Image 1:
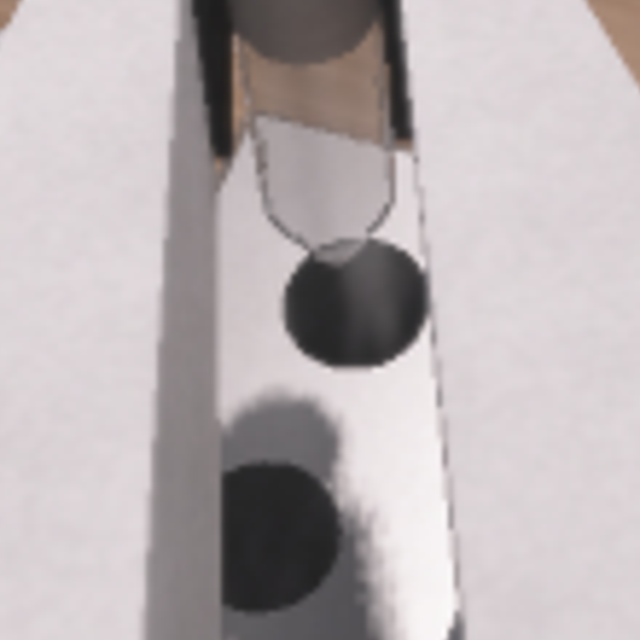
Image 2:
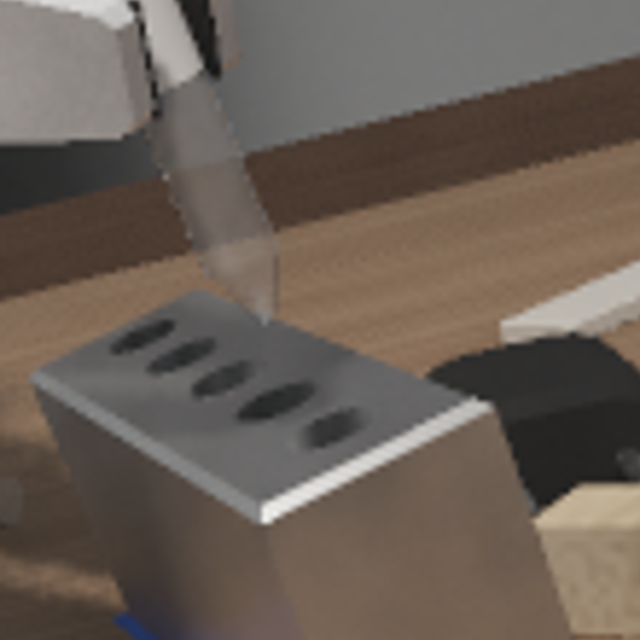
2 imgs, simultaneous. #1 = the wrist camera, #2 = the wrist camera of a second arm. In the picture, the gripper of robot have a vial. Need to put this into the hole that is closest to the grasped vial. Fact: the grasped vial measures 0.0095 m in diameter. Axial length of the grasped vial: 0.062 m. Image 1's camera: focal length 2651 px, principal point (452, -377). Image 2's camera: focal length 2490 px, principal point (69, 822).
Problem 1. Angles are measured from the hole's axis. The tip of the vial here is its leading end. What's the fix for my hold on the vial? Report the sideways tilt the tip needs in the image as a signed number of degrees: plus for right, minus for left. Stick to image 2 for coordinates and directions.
-2°
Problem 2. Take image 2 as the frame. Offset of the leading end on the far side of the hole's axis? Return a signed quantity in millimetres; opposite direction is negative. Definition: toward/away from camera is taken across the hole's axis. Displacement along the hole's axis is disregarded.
4
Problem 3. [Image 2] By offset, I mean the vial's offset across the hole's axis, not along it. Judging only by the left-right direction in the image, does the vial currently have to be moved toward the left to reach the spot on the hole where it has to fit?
No
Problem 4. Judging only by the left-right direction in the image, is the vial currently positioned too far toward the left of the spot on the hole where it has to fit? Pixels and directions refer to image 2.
Yes
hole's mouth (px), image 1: (356, 302)
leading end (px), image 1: (336, 250)
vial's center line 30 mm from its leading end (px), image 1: (306, 11)
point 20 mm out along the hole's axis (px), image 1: (333, 158)
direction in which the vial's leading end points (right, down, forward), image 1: [0.03, 0.68, 0.73]
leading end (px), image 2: (266, 317)
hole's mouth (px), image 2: (331, 428)
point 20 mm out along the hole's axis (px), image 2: (275, 281)
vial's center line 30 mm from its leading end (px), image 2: (169, 90)
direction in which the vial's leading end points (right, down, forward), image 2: [0.41, 0.82, 0.39]
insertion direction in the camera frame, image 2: [0.38, 0.83, 0.41]
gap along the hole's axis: 15 mm
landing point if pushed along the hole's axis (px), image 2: (308, 427)
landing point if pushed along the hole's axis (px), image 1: (354, 357)
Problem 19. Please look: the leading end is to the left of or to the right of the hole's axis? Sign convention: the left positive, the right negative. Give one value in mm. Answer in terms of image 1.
1
